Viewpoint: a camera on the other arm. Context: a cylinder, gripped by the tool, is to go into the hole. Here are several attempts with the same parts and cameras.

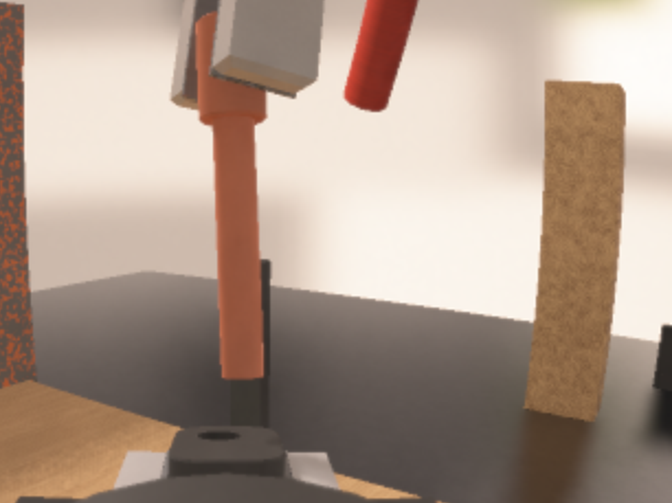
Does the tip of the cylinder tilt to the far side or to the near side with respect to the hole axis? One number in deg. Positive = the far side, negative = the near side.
1

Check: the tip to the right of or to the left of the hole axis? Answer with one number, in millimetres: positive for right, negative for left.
4.4
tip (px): (242, 376)
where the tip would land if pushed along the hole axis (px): (242, 433)

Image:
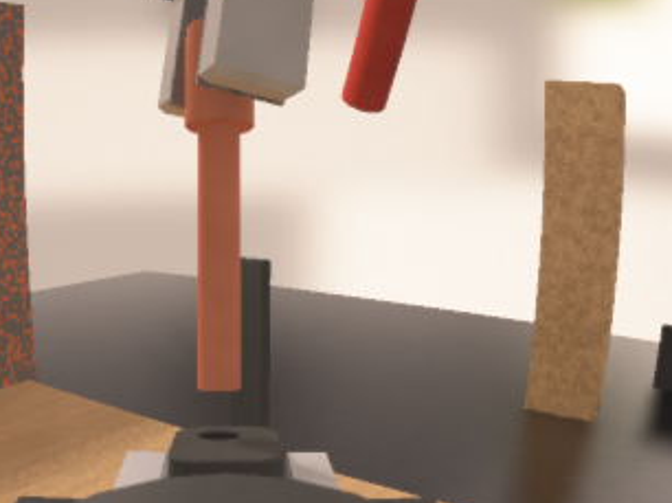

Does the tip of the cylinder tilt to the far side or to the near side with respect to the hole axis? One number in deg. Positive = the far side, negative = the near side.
0

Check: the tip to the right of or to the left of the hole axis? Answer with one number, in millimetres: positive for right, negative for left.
0.0
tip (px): (218, 388)
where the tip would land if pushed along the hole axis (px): (218, 435)
